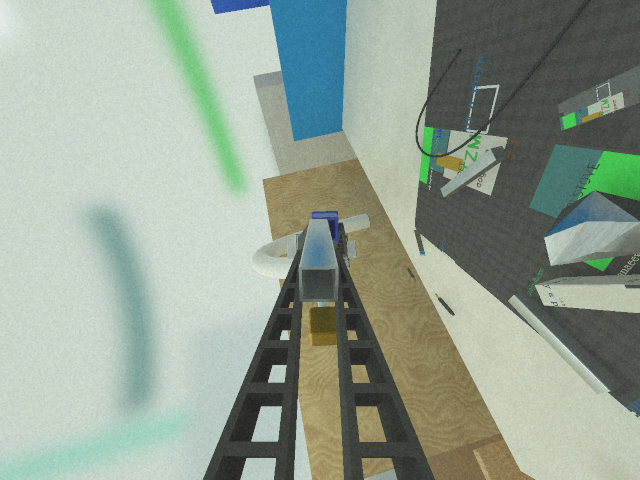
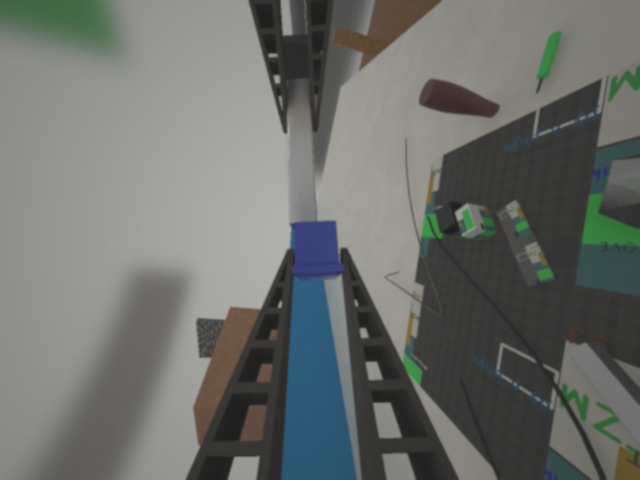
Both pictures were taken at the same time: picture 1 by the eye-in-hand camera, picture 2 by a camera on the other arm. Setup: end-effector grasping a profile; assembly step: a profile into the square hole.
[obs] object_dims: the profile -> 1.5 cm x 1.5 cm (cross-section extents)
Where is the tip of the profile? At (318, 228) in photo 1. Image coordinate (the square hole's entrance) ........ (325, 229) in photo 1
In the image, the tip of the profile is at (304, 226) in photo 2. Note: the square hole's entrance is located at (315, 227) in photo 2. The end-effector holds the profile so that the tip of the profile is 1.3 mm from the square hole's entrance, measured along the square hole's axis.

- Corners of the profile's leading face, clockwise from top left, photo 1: (309, 219), (327, 218), (327, 236), (309, 236)
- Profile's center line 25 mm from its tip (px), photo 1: (318, 235)
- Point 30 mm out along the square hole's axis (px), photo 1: (327, 239)
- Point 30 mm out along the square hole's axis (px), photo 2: (312, 178)
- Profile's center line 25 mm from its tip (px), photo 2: (302, 186)
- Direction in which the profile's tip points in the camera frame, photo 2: [0.05, 0.96, -0.26]
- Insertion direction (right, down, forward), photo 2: [0.05, 0.96, -0.26]
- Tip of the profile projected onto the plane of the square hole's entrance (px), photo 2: (304, 229)
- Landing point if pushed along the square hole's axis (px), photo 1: (318, 227)
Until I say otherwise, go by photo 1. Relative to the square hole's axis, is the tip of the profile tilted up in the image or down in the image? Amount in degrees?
0.0°
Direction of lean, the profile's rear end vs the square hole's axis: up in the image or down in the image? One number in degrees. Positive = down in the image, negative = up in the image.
0.0
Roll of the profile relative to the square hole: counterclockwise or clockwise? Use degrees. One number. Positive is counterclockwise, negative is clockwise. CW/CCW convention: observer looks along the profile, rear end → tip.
-2.1
